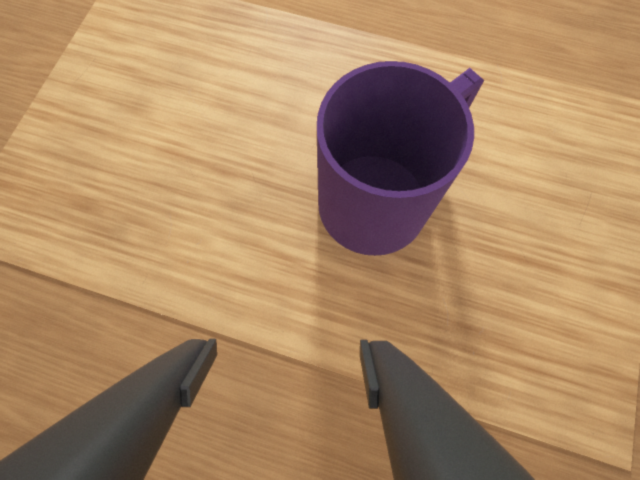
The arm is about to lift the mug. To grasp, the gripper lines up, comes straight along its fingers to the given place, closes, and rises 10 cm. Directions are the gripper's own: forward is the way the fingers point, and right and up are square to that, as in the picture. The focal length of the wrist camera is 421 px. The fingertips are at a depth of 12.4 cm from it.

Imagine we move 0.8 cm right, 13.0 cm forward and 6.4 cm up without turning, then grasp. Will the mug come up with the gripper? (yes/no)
yes

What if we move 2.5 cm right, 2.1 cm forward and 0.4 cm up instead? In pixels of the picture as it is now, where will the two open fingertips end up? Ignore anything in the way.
(305, 310) and (428, 310)

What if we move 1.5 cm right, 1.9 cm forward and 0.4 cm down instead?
(275, 333) and (399, 334)

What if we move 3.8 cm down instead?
(223, 459) and (356, 460)

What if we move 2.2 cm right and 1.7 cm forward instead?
(296, 324) and (422, 325)

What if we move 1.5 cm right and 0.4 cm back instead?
(267, 353) and (414, 354)

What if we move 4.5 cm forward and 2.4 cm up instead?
(243, 236) and (351, 237)
